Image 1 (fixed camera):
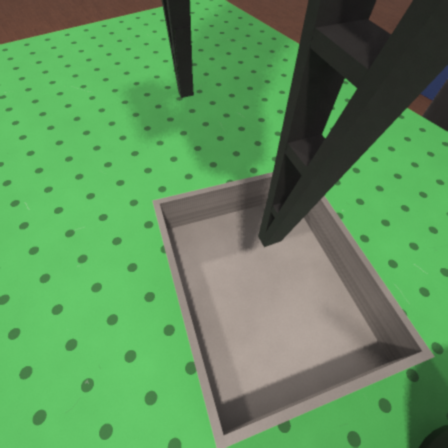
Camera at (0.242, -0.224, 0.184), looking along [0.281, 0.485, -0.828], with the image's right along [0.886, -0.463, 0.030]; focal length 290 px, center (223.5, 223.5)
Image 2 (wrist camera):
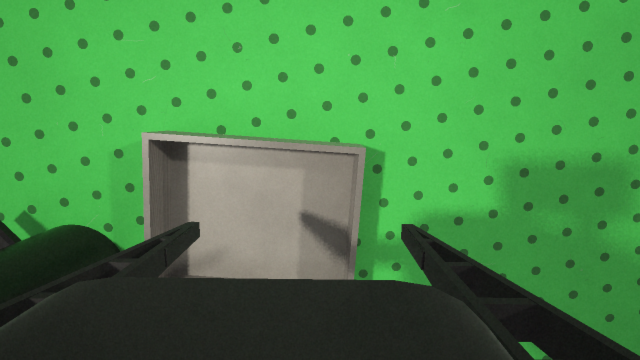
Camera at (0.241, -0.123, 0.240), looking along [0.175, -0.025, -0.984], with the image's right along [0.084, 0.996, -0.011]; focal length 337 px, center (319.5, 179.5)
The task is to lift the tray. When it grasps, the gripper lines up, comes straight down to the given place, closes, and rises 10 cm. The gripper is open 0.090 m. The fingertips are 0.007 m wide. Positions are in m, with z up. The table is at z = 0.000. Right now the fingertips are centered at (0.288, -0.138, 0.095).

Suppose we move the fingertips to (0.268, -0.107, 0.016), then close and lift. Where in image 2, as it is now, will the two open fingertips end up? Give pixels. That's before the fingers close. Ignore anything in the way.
(283, 158) and (418, 159)

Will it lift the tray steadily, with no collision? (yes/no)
yes

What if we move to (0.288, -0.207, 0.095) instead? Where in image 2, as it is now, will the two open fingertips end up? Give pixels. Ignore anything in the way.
(48, 240) and (247, 243)

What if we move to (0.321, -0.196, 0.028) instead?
(157, 250) and (292, 251)

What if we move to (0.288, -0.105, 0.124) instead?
(258, 247) and (508, 250)

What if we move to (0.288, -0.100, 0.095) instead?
(284, 221) and (486, 223)

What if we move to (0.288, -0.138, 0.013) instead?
(243, 190) and (373, 192)

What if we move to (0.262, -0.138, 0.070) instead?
(210, 163) and (387, 164)

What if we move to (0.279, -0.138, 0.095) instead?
(196, 209) and (400, 210)

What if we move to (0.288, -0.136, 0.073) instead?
(218, 214) and (394, 216)
